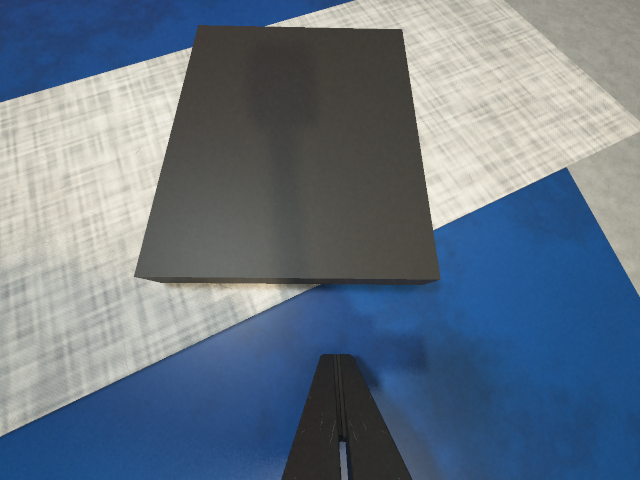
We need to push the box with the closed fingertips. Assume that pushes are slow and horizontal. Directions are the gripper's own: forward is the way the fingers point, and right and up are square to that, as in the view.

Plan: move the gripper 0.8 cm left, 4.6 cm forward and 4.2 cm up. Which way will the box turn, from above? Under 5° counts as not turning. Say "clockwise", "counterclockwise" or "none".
none

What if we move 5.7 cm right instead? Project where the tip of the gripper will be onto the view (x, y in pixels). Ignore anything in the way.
(450, 357)
